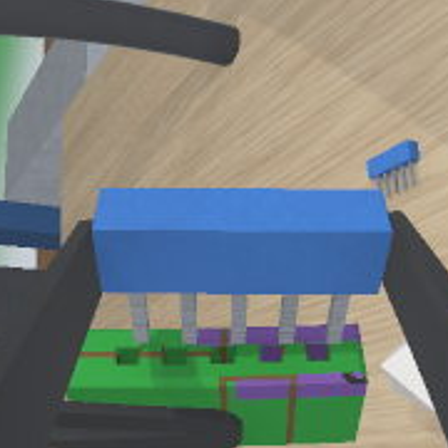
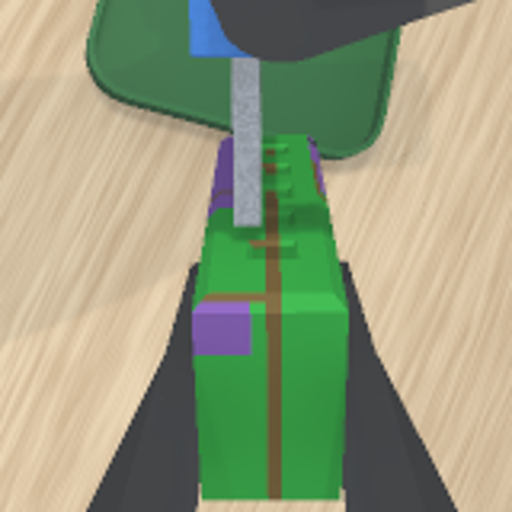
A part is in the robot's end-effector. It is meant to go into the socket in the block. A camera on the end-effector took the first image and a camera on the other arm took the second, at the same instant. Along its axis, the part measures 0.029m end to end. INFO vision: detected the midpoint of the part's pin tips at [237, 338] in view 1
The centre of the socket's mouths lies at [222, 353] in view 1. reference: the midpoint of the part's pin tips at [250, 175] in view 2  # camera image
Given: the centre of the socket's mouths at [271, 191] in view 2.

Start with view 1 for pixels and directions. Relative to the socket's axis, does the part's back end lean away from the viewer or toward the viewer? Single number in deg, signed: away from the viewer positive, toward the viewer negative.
-1

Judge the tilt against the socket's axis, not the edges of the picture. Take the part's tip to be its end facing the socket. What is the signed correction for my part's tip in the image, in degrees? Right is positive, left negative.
3°

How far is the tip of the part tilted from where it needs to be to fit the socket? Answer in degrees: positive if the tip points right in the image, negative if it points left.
-3°

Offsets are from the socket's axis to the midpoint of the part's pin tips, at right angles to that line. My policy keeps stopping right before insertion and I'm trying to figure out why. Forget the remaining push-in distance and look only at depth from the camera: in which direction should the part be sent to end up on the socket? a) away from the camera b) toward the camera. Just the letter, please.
b

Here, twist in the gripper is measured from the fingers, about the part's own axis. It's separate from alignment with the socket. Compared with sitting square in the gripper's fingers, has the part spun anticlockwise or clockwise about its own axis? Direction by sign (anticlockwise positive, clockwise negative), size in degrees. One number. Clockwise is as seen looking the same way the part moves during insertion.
0

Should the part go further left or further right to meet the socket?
left

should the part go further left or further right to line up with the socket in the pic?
further left

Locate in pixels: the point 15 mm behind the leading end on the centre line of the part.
[240, 277]

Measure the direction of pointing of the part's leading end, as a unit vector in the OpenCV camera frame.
[0.01, 0.74, 0.68]

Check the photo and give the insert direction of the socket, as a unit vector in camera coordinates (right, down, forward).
[0.05, 0.74, 0.67]

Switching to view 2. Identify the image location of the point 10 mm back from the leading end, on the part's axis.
[249, 85]

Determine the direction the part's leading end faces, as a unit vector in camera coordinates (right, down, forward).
[0.02, 0.92, 0.38]

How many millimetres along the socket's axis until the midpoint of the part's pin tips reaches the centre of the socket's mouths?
1.0 mm

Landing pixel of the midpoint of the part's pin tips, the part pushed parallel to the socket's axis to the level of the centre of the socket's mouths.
[250, 184]

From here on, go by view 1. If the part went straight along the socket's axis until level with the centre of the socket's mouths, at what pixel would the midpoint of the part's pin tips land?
[237, 342]

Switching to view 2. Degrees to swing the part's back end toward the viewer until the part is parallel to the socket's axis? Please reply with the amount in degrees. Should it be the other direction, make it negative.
3

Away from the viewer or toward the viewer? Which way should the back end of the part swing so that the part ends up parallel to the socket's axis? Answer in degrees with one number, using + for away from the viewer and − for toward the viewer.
-3

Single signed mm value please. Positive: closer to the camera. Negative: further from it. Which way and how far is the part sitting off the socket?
-2.6

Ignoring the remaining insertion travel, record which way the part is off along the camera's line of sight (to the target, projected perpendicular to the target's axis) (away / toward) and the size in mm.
Away, 2.6 mm
